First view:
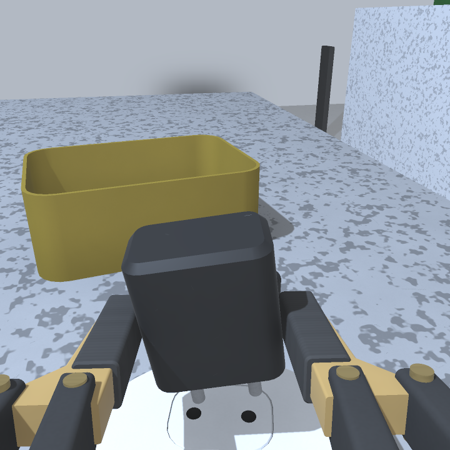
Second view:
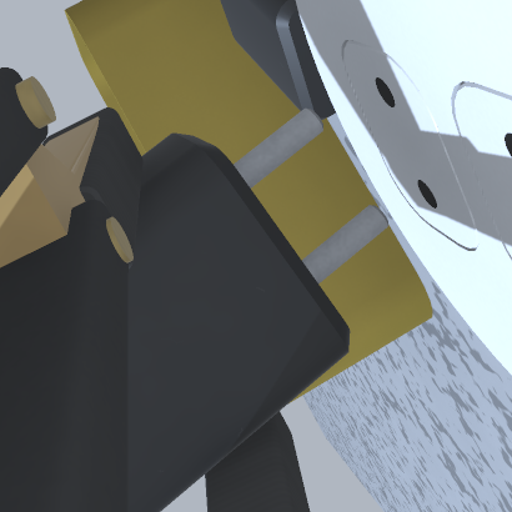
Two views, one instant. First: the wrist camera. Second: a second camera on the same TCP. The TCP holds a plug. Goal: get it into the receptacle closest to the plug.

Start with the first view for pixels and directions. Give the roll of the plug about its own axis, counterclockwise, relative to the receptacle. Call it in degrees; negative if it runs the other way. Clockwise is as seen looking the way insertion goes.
6
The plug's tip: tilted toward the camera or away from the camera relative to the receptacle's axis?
Away
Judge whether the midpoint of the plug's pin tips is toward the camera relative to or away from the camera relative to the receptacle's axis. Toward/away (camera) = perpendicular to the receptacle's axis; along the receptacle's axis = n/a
Toward
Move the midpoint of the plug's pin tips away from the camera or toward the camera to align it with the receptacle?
Away
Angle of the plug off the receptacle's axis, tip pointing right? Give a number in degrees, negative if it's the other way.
8
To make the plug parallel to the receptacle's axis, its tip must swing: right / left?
Left
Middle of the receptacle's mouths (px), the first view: (221,414)
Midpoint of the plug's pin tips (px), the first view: (227,395)
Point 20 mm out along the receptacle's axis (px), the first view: (221,370)
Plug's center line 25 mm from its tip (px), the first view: (216,340)
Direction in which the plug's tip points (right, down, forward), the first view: [0.14, 0.87, 0.48]
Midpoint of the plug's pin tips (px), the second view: (349,166)
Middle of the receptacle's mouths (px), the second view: (406,144)
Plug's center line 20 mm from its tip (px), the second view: (248,248)
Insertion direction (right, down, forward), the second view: [0.87, -0.48, 0.12]
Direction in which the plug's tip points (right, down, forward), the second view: [0.78, -0.60, 0.15]
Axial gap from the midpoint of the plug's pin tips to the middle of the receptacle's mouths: 10 mm
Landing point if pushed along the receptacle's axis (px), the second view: (405,134)
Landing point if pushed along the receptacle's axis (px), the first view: (227,418)
